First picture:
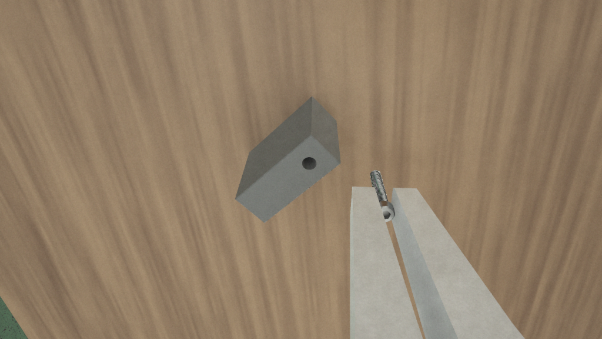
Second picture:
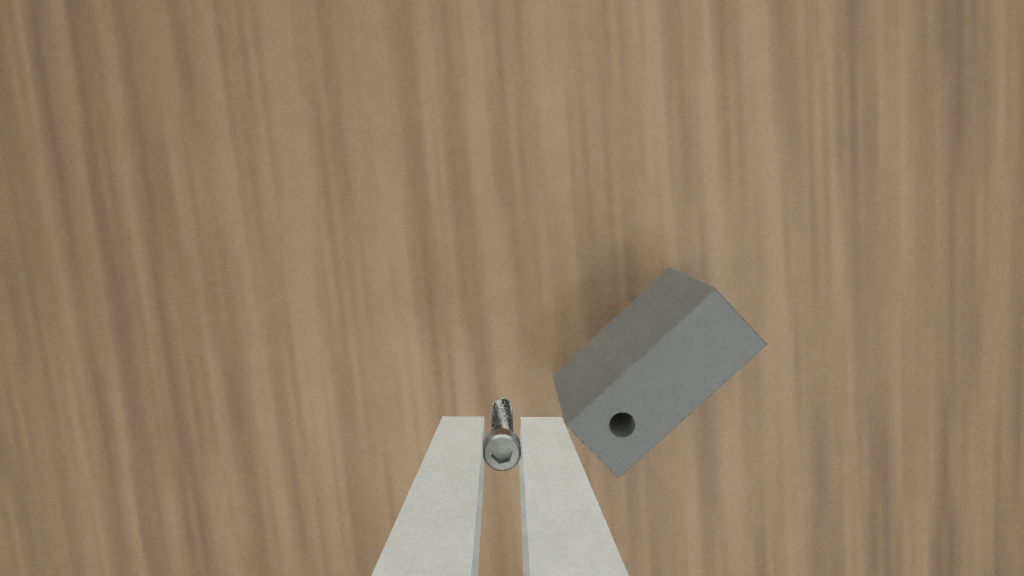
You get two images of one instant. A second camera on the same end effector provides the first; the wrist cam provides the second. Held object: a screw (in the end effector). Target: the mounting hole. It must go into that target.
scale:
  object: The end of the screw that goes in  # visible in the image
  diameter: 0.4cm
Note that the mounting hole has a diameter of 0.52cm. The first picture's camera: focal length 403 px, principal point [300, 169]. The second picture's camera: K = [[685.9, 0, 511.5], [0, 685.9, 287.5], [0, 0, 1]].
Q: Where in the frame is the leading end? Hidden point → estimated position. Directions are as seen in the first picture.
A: [375, 174]
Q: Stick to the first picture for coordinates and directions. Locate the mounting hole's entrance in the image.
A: [309, 163]
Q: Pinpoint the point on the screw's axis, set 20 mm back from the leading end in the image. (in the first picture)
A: [383, 207]
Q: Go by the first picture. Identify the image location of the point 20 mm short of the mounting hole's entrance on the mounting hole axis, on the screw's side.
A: [308, 195]
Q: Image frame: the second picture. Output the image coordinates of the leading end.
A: [502, 407]
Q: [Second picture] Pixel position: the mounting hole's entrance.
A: [622, 425]
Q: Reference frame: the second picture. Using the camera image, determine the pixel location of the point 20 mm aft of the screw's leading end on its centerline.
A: [502, 445]
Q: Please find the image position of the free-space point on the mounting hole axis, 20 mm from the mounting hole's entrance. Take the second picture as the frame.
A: [642, 464]
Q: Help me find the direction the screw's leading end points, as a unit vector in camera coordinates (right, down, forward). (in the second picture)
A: [-0.01, -0.14, 0.99]
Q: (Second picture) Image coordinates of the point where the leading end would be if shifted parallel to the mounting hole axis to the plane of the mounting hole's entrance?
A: [502, 406]
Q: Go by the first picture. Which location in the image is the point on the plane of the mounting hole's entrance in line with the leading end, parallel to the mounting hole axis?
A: [375, 173]
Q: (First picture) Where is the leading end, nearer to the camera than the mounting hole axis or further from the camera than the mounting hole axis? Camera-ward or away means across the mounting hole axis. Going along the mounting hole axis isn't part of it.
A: Further
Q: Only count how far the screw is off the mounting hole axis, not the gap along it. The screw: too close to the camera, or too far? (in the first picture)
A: Too far
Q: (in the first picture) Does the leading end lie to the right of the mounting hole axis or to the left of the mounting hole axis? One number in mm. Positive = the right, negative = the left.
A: 23
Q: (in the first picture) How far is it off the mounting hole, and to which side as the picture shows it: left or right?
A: 23 mm to the right
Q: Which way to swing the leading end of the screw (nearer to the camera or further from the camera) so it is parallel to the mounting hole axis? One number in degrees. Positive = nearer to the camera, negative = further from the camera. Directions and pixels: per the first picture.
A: 0
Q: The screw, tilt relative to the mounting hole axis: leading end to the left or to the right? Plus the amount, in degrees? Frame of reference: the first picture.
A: 0°
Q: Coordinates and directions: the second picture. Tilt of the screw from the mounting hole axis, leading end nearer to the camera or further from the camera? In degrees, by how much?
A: 0°
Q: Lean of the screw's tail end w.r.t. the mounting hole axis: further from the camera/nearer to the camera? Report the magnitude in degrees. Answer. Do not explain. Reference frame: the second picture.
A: 0°
